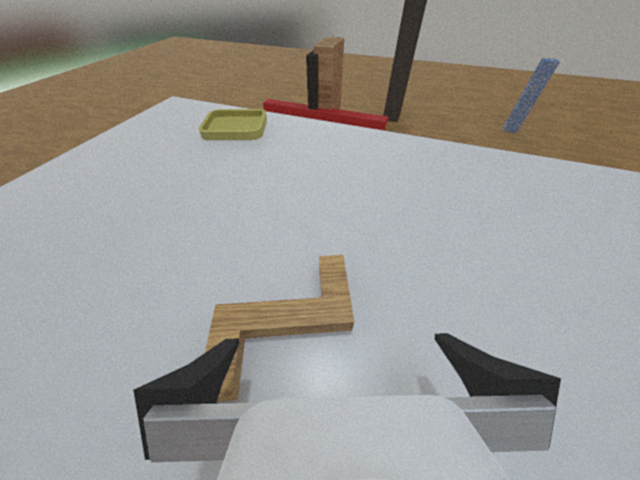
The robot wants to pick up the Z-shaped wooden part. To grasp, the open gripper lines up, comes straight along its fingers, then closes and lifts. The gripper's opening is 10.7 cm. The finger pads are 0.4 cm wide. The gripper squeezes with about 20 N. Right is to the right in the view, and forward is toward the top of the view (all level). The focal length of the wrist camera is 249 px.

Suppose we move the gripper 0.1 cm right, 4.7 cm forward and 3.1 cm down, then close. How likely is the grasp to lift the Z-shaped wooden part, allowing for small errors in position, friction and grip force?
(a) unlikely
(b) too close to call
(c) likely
b
